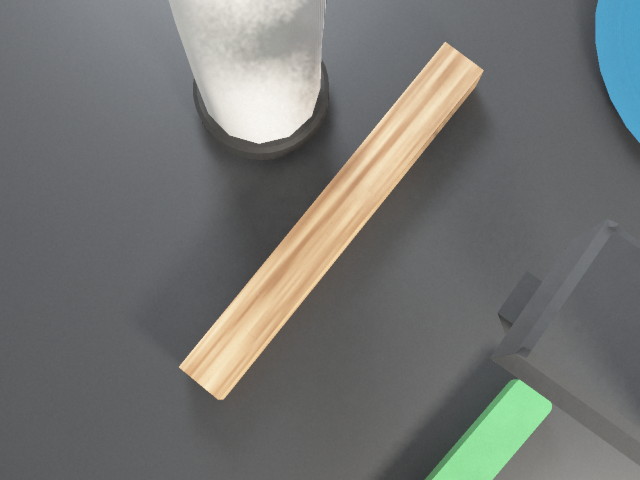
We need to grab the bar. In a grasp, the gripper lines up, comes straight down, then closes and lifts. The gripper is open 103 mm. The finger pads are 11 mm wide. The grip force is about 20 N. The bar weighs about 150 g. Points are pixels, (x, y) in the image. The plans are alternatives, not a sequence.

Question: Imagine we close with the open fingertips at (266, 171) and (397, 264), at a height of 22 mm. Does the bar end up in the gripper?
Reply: Yes.

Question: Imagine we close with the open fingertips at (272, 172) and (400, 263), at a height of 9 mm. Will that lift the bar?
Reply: Yes

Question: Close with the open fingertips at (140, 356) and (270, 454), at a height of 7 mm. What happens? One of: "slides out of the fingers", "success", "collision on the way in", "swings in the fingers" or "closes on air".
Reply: closes on air

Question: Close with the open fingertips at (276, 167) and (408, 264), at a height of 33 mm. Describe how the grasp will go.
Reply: The fingers miss it, and close on air.

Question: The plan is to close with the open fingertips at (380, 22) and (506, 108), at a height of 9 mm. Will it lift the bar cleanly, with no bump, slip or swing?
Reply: Yes

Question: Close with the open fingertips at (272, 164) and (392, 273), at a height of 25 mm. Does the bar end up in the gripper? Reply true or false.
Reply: true

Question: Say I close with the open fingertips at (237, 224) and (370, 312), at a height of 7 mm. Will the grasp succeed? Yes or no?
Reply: Yes

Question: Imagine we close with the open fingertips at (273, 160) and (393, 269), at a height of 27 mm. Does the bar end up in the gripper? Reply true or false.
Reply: true
